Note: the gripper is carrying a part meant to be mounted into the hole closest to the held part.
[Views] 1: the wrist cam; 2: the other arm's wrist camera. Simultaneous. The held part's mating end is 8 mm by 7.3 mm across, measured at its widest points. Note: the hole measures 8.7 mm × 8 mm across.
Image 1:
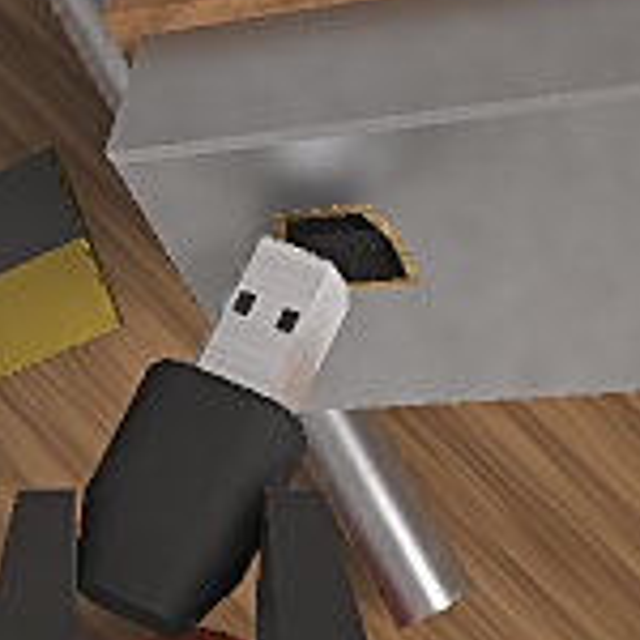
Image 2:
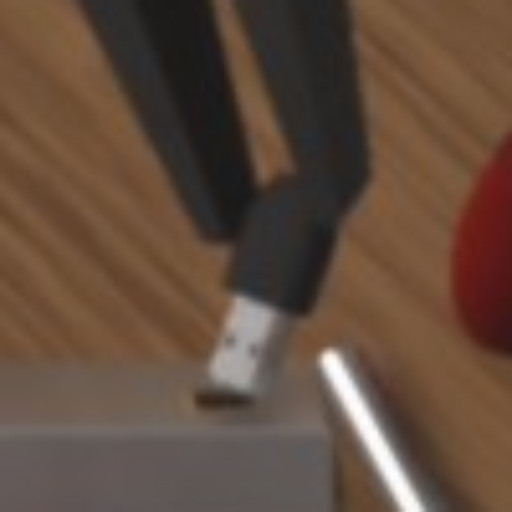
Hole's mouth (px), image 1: [340, 250]
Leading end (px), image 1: [300, 267]
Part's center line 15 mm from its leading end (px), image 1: [214, 437]
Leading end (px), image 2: [237, 384]
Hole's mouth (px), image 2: [222, 401]
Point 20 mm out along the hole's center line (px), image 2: [223, 260]
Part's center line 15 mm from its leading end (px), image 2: [272, 281]
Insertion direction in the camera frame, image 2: [-0.02, 0.99, 0.11]
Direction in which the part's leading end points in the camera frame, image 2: [-0.33, 0.94, -0.04]
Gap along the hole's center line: 3.0 mm
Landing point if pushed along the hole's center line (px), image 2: [237, 405]
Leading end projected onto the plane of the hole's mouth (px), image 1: [307, 237]

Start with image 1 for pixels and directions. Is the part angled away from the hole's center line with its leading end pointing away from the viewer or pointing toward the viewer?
Toward

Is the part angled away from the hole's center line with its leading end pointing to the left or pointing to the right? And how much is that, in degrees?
13 degrees right

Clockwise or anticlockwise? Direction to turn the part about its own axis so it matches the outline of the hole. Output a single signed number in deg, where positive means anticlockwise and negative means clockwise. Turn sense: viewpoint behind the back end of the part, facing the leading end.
23

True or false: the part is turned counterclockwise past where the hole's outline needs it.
False

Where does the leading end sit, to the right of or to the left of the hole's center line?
Left

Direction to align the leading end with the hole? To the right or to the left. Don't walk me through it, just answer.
Right

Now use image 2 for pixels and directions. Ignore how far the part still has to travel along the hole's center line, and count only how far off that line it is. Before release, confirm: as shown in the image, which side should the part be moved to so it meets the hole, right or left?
Left

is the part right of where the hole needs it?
yes
